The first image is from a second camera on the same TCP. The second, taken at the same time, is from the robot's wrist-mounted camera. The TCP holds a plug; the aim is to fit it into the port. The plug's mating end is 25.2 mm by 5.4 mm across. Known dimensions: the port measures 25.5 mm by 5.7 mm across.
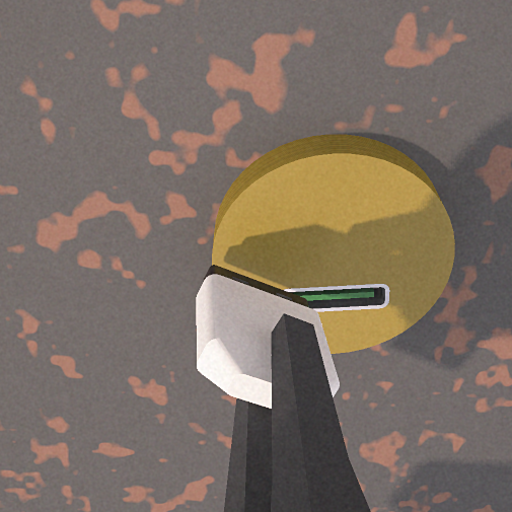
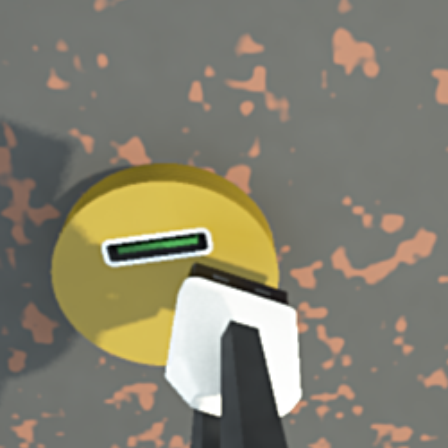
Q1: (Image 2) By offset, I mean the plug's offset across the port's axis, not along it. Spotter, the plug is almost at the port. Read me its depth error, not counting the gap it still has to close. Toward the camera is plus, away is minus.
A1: -6 mm
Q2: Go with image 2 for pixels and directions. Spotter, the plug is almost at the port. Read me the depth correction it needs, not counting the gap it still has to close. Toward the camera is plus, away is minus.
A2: +6 mm
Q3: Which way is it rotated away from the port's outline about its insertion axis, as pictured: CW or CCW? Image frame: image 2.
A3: CW
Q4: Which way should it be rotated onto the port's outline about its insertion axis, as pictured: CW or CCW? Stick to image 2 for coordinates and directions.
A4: CCW
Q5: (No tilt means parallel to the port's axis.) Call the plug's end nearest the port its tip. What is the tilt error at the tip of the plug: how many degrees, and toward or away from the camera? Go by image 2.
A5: 6.8° toward the camera
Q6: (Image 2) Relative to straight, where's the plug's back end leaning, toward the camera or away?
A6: It's leaning away from the camera.
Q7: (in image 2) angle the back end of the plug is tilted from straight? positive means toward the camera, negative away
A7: -6.8°
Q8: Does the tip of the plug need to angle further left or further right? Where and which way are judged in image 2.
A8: Further left
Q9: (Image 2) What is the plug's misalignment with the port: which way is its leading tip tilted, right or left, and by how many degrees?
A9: Right, 4.0 degrees
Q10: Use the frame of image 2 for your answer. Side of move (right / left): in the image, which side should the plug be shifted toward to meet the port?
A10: Left
